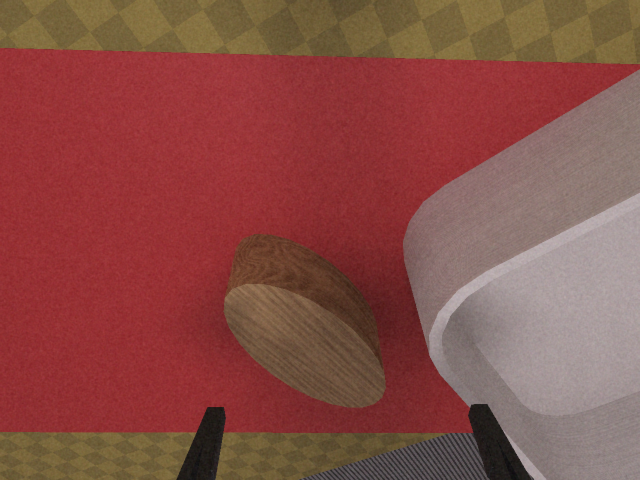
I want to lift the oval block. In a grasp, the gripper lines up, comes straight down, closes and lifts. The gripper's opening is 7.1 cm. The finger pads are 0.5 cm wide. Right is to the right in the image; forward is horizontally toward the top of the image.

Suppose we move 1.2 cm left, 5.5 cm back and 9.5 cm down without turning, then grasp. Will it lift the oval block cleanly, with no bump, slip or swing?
Yes
